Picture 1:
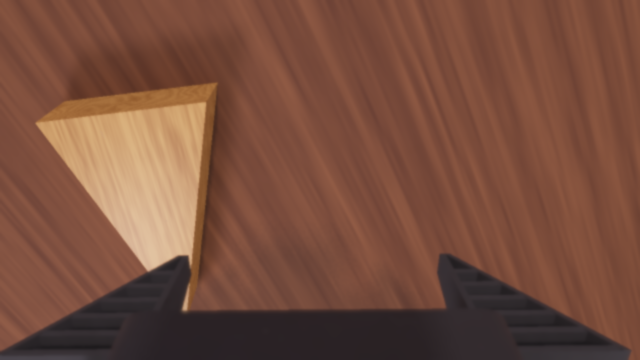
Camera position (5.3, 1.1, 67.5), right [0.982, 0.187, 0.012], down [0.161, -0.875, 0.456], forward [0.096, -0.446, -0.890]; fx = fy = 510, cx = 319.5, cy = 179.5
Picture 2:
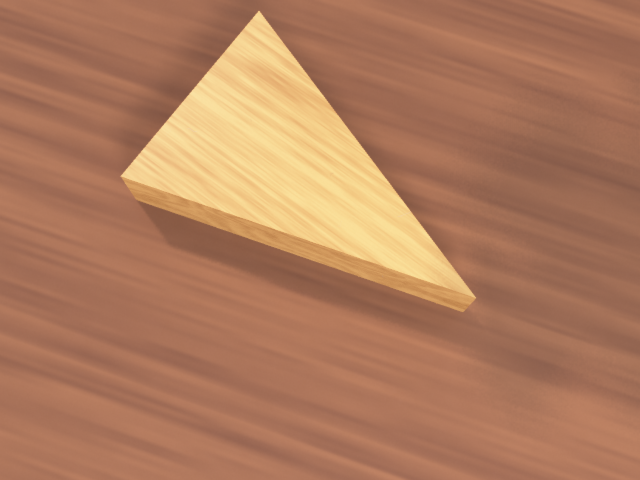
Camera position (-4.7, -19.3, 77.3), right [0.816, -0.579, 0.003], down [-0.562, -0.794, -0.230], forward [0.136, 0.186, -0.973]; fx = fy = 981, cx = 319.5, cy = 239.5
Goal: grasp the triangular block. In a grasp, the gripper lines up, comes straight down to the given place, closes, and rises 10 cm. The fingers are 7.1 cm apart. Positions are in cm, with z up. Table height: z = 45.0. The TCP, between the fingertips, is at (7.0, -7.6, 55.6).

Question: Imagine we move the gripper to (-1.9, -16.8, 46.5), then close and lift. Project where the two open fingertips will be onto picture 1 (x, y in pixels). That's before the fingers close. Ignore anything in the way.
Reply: (39, 277) and (179, 276)

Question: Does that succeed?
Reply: No.
